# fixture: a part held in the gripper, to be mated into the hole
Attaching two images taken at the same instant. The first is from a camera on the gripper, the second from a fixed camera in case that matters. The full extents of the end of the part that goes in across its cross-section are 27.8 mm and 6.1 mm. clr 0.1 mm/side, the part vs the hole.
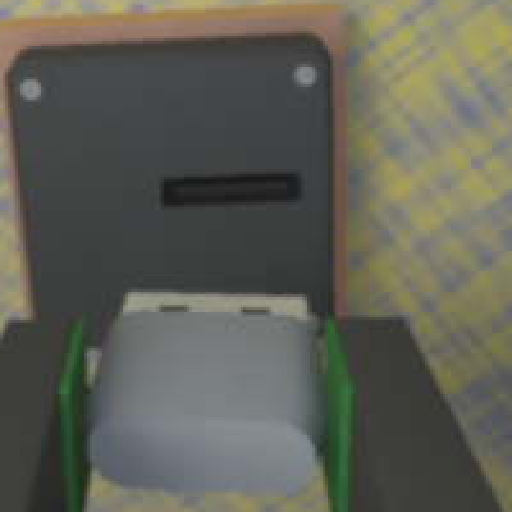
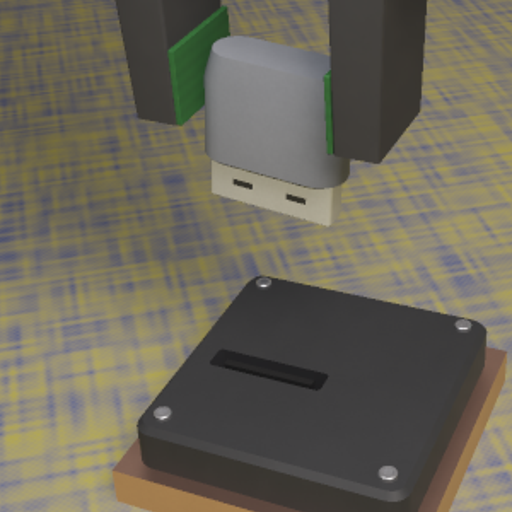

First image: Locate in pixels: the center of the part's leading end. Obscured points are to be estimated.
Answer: [216, 311]
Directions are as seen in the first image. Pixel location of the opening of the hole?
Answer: [231, 189]
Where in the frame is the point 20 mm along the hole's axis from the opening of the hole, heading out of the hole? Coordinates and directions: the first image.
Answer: [235, 234]
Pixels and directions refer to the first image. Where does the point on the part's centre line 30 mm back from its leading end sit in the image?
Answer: [202, 437]
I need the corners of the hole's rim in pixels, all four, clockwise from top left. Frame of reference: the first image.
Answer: [160, 178], [301, 171], [301, 200], [162, 207]
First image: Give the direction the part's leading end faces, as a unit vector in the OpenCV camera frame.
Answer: [0.08, -0.33, 0.94]
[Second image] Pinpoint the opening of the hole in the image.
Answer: [268, 369]
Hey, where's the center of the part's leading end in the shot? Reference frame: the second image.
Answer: [275, 203]
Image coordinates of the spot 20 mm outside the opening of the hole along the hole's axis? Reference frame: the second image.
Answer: [263, 298]
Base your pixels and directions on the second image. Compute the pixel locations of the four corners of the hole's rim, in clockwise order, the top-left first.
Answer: [220, 348], [329, 374], [319, 391], [208, 364]
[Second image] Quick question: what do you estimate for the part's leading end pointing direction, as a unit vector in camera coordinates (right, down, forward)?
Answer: [-0.03, 0.82, 0.57]
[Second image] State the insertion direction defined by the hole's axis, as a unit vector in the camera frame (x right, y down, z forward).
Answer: [0.04, 0.84, 0.55]
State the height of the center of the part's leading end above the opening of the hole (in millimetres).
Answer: 45.2 mm
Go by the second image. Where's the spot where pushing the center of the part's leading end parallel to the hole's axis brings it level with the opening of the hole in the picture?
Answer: [284, 372]
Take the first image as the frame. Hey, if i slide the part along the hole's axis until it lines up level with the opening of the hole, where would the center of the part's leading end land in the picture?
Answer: [212, 192]
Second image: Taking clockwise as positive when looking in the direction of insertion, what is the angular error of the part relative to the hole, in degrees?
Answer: 2°
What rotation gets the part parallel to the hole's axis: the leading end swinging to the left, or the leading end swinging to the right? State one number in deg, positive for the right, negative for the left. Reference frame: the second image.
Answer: 4
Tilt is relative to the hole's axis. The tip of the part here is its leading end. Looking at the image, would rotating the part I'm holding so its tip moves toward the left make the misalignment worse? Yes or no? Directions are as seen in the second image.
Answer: Yes
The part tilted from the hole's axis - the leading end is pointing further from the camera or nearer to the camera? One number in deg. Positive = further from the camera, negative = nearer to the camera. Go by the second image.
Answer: 2
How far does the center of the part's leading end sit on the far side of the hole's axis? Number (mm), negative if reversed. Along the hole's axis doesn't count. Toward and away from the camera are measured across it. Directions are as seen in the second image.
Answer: -1.4
